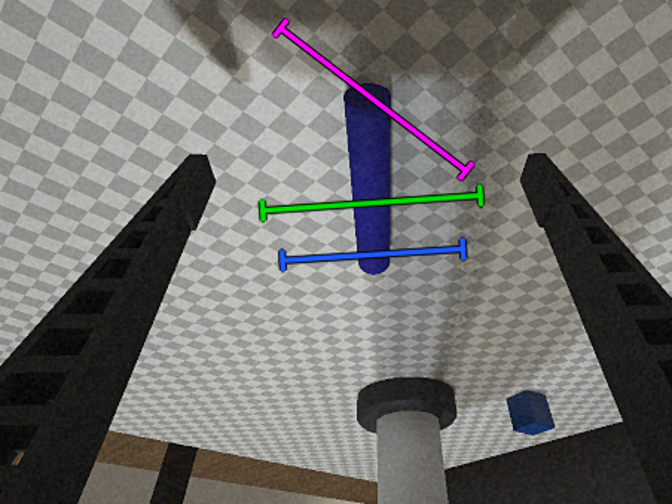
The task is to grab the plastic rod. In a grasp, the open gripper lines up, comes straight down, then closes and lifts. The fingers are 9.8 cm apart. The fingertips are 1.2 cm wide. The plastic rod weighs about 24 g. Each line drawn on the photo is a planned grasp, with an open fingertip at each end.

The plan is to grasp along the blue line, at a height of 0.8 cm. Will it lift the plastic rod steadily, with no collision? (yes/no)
yes
